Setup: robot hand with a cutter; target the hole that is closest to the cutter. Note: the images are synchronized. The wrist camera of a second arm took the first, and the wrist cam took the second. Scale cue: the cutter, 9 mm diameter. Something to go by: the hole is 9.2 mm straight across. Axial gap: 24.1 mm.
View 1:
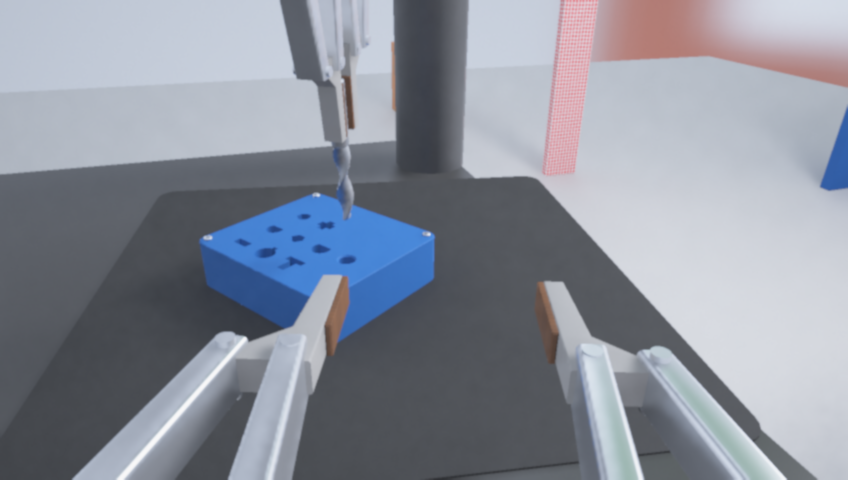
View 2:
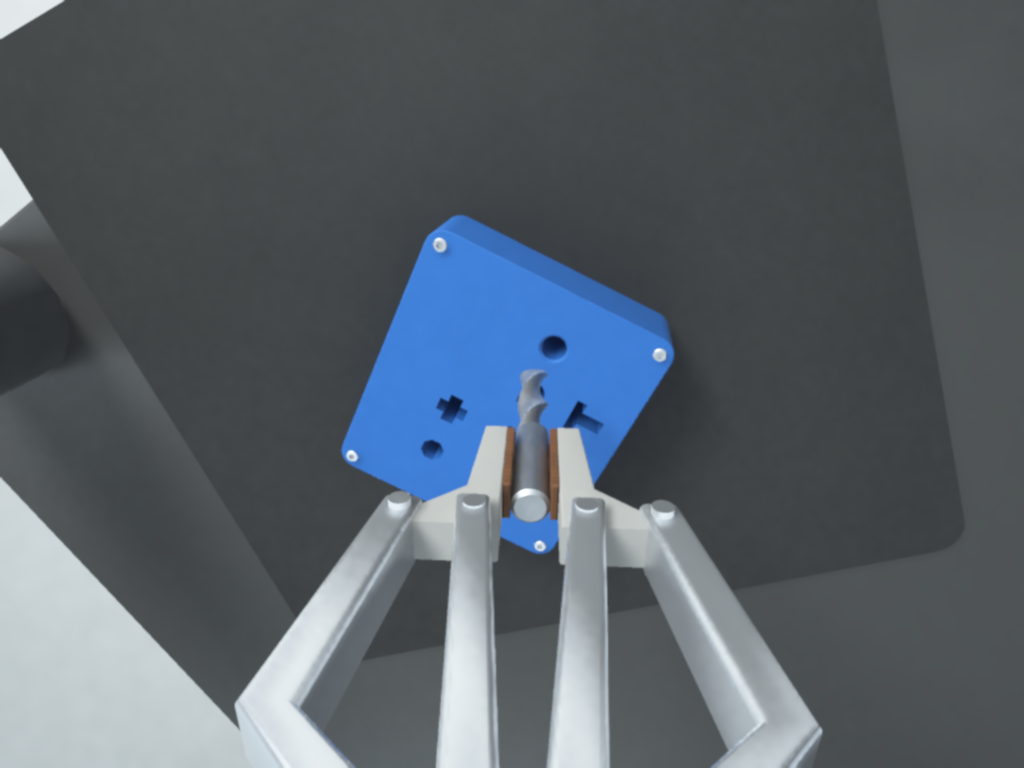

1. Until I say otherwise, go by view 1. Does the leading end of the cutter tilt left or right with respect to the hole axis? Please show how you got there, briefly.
Leading end at [347, 216]
30 mm back along its center line: [342, 165]
If it were straight, that would be at [344, 163]
The difference has a component of 2.0 px left
At about 1.96 px/mm, that's 2.0 / 1.96 = 1.0 mm
Its tail end leans asin(1.0 / 30) = 2° that way, so its leading end points right
=> right

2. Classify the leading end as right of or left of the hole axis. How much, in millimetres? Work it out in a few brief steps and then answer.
Leading end at [347, 216], hole at [346, 259]
Gap along the axis ≈ 24.1 mm
Pushed straight in, it lands at [349, 255]
Its miss has a component of 2.7 px right
Scale that way ≈ 1.82 px/mm
Offset = 2.7 / 1.82 = 1.5 mm
=> right, 1.5 mm

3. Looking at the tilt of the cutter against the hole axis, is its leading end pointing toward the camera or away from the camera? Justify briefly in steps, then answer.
If it were straight, the cutter would be seen about 66° from end-on
It's seen about 60° from end-on
Its tail end leans 66 - 60 = 6° toward the camera, so its leading end points away from the camera
=> away

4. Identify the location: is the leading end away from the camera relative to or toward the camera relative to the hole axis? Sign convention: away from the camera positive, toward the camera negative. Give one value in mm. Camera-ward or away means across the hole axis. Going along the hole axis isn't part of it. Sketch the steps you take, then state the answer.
View 1: leading end at [347, 216], hole at [346, 259]
View 2: leading end at [534, 374], hole at [553, 348]
Let g be the gap along the axis, d the offset away from view 1's camera, and s the offset to the right in view 1
s ≈ 1.5 mm
In view 1 it looks 23.1 mm out along the axis: 0.88 g + 0.48 d = 23.1
In view 2 it looks -4.1 mm across the axis (right is positive): -0.84 d - 0.54 s = -4.1
Solving: g = 24.1 mm, d = 3.9 mm
=> +3.9
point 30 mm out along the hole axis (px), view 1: [343, 209]
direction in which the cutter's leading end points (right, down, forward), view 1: [0.01, 0.84, 0.54]
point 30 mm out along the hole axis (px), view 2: [545, 382]
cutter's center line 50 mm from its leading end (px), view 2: [531, 451]
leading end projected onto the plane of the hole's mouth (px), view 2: [542, 348]

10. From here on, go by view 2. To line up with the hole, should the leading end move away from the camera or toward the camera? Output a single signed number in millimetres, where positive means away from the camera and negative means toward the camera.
-1.0

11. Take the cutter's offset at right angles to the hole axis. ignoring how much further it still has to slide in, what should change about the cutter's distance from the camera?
make it closer
